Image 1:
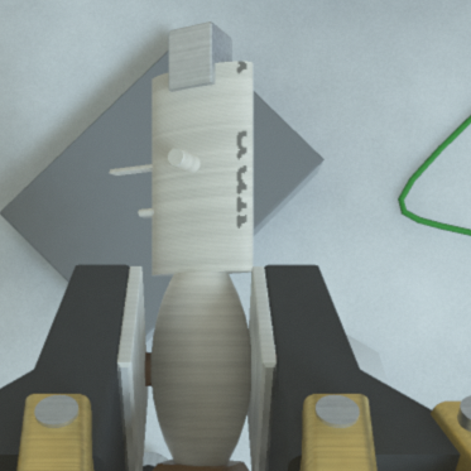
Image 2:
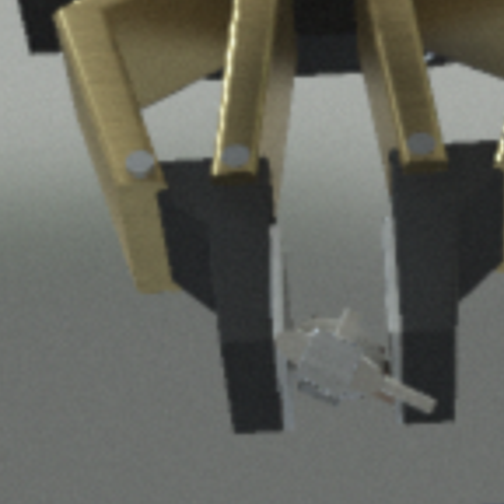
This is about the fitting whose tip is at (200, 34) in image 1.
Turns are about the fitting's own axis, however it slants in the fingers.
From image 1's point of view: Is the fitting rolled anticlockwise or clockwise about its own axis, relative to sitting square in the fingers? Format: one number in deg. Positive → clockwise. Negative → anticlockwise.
-28
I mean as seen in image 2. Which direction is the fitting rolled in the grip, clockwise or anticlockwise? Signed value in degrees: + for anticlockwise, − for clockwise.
-28
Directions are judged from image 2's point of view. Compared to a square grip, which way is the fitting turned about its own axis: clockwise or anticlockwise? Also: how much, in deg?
clockwise, 28°
